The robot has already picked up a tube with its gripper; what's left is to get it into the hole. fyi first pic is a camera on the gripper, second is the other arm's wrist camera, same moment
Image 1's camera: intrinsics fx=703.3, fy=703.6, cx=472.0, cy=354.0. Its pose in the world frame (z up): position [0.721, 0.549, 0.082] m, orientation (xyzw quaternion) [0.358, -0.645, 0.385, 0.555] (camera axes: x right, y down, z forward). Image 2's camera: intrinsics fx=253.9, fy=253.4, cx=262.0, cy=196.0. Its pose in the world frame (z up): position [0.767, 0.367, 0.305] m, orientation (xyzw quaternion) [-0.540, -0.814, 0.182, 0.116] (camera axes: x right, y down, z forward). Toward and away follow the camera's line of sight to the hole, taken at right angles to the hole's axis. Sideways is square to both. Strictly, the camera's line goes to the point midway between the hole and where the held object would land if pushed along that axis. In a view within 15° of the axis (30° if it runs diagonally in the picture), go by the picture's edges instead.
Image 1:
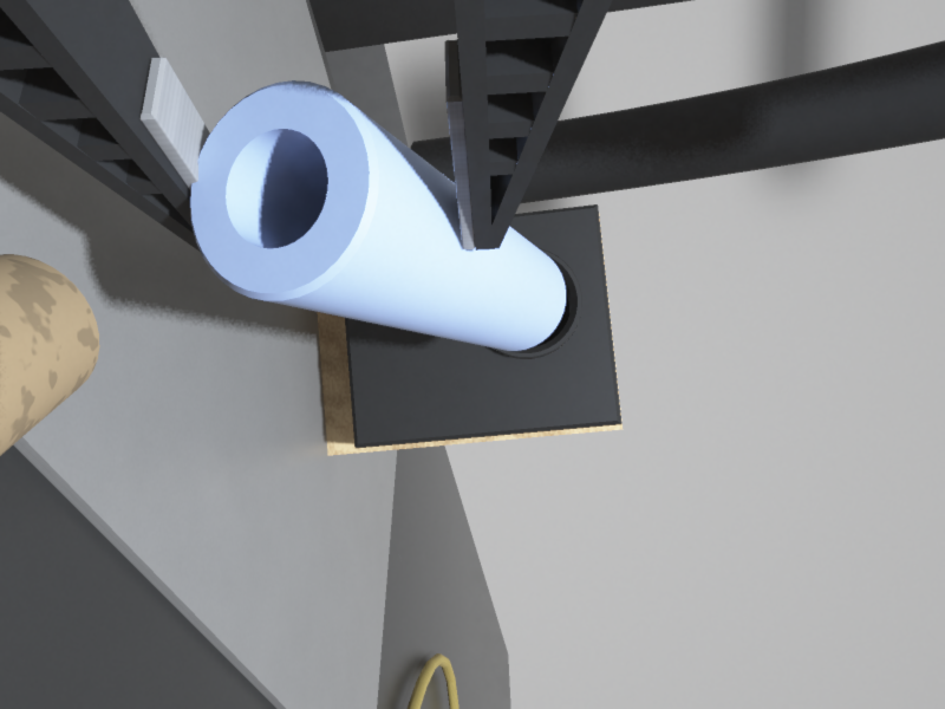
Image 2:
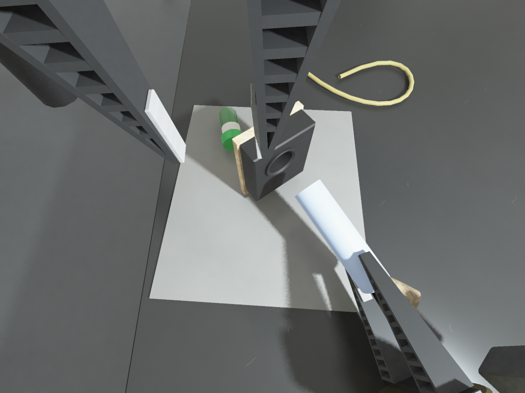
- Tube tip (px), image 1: (513, 297)
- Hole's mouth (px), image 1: (525, 302)
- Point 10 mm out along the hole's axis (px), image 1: (524, 297)
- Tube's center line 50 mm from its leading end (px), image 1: (448, 267)
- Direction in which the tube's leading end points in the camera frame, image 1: [0.34, 0.06, 0.94]
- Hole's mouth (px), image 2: (281, 163)
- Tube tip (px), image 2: (307, 188)
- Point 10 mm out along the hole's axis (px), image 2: (287, 170)
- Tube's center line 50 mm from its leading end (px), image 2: (336, 229)
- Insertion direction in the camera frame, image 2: [-0.59, -0.73, 0.34]
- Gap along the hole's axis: 37 mm
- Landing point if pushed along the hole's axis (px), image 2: (284, 163)
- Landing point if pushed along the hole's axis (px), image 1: (517, 314)

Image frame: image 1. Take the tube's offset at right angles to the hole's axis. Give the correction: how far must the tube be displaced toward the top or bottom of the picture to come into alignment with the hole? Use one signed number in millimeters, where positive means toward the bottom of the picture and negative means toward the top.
-4 mm

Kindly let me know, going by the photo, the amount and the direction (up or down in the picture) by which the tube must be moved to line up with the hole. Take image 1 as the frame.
Up, 4 mm

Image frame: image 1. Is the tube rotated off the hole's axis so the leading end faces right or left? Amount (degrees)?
Right, 14.5°

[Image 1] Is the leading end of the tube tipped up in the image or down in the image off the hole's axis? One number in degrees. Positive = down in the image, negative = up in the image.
-0.8

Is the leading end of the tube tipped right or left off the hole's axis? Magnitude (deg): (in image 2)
Right, 6.3°

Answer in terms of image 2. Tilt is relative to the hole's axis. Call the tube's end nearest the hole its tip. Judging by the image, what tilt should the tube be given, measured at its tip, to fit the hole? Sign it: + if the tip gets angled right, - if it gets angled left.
-6.3°

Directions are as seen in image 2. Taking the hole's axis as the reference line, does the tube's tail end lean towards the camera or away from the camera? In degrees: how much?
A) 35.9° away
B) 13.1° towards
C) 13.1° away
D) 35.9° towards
C

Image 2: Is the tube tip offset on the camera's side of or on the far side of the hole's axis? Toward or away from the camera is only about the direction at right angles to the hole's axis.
Far side

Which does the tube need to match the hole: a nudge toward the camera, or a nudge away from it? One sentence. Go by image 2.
It needs a nudge toward the camera.
